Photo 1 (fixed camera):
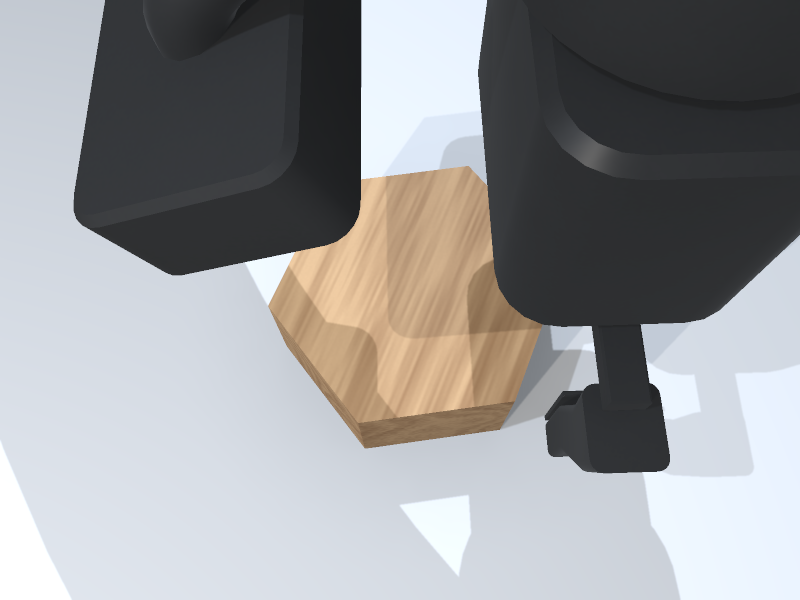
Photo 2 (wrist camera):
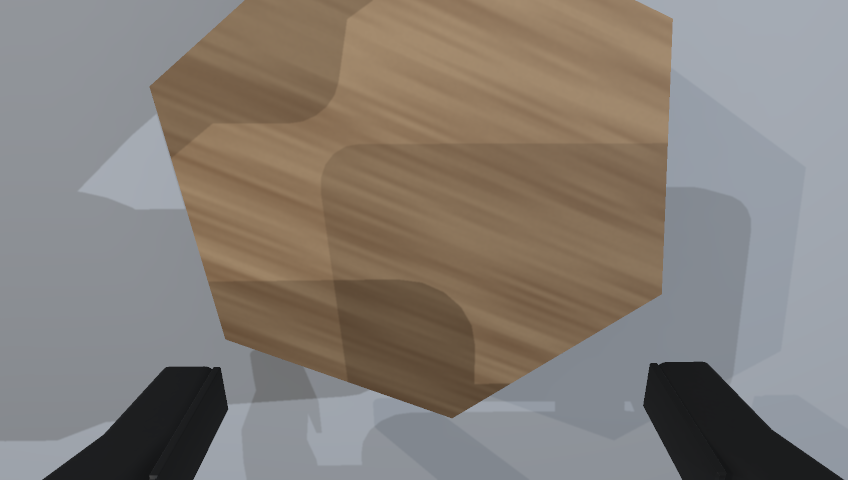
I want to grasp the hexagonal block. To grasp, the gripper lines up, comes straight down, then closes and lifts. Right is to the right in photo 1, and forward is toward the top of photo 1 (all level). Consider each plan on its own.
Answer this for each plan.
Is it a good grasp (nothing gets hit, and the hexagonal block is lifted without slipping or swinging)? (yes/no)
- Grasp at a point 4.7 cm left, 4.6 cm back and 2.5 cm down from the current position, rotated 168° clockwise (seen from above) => no
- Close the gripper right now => no
